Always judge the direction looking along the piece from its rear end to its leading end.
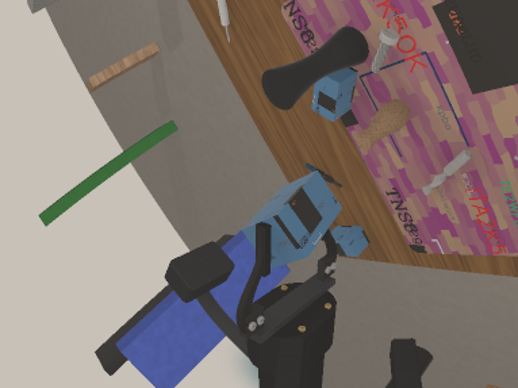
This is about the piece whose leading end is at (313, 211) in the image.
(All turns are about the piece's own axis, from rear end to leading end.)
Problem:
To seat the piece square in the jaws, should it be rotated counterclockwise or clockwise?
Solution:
Counterclockwise

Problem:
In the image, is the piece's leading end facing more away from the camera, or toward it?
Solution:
Toward
